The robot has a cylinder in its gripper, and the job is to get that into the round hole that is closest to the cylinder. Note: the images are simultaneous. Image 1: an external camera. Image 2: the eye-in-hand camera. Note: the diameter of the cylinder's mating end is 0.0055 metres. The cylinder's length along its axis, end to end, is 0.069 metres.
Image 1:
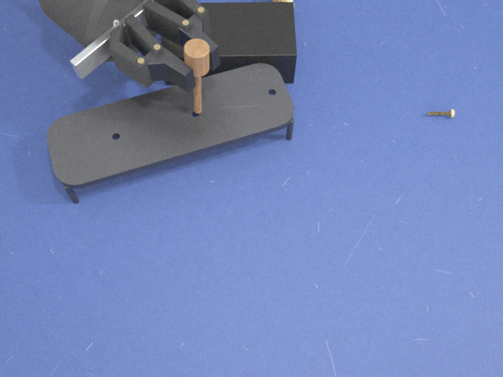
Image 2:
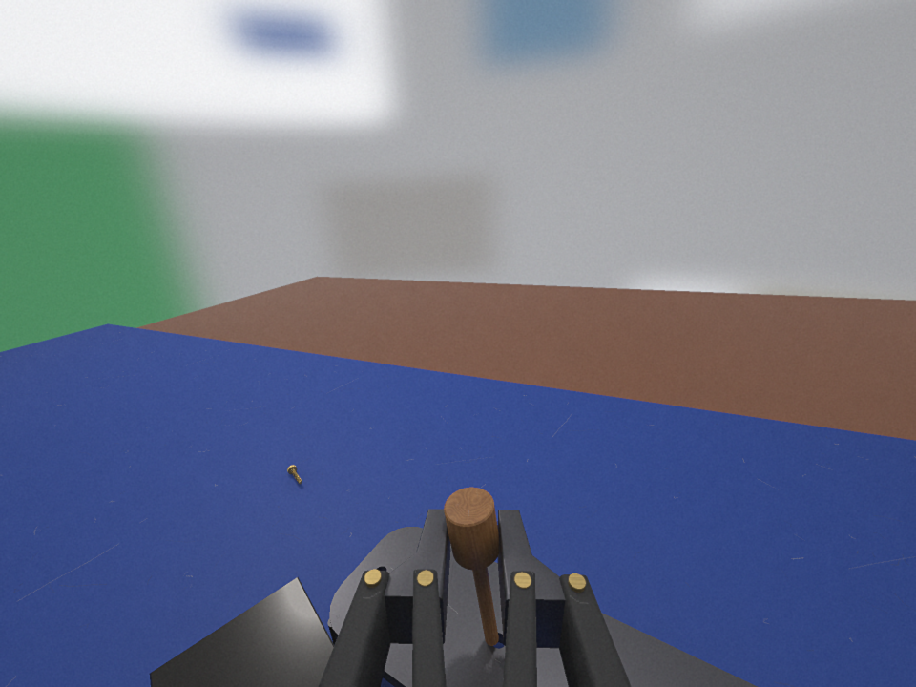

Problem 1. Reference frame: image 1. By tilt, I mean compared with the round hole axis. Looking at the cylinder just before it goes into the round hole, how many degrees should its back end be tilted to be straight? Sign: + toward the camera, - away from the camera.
+3.3°
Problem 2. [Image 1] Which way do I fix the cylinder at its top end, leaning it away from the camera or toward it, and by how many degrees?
Toward the camera, 3.3°
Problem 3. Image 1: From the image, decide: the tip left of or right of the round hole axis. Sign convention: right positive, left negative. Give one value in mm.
2
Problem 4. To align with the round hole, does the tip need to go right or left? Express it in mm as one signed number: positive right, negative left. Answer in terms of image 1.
-2
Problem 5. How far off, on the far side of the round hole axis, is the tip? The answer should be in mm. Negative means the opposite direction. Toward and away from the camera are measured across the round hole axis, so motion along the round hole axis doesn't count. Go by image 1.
2
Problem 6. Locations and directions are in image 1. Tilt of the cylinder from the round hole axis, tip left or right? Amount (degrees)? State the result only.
left, 4.0°
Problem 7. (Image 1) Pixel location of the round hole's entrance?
x=195, y=113
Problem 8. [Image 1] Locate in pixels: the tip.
x=197, y=110
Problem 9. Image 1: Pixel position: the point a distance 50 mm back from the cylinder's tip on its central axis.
x=197, y=67
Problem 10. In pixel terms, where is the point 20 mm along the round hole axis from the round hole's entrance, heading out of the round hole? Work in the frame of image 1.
x=193, y=99
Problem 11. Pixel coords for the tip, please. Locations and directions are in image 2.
x=491, y=638
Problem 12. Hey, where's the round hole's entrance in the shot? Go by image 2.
x=498, y=640
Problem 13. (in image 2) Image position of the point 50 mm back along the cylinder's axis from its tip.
x=476, y=547
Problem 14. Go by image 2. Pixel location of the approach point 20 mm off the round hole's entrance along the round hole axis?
x=497, y=606
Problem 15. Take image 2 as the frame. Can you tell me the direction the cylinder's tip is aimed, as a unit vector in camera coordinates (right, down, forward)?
[0.14, 0.92, 0.36]
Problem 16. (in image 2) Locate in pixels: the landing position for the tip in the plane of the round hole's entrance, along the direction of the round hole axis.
x=491, y=640
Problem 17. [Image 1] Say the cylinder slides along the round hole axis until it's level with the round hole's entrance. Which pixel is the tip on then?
x=198, y=111
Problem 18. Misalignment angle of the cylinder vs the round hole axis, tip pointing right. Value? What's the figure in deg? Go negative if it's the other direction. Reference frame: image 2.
5.2
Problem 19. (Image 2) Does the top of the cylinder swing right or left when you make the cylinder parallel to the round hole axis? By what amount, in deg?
right, 5.2°
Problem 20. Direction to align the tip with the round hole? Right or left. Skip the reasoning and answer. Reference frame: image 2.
right
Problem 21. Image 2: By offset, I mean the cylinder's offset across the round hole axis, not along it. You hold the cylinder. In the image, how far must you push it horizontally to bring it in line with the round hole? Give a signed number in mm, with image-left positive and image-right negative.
-3 mm
